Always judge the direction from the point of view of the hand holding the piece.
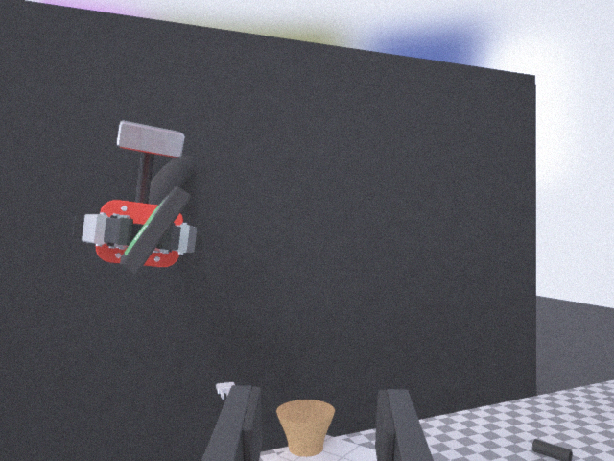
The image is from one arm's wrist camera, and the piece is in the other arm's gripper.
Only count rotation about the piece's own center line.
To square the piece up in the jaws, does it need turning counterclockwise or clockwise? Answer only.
Clockwise

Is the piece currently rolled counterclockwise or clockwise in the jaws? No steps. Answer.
Counterclockwise
